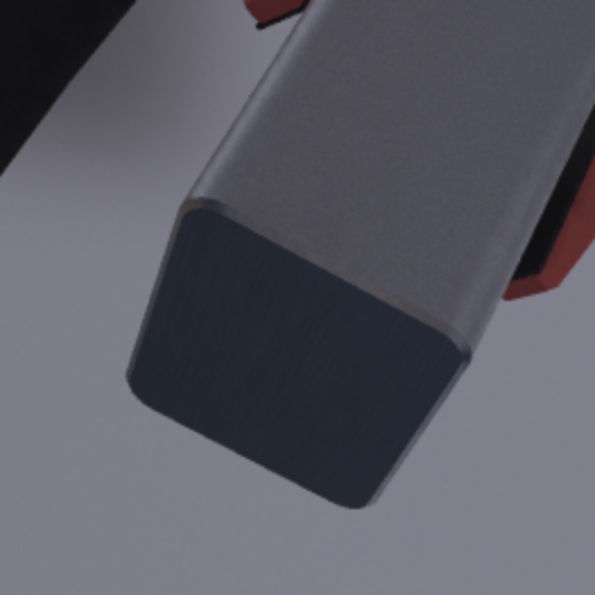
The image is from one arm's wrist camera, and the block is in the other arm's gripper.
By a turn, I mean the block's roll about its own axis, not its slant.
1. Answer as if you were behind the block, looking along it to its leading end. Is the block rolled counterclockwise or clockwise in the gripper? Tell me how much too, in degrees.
31° clockwise
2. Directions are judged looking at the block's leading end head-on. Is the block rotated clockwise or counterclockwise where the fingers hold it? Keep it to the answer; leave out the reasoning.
counterclockwise
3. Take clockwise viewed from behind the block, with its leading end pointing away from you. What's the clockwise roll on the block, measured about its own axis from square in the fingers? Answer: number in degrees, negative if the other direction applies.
31
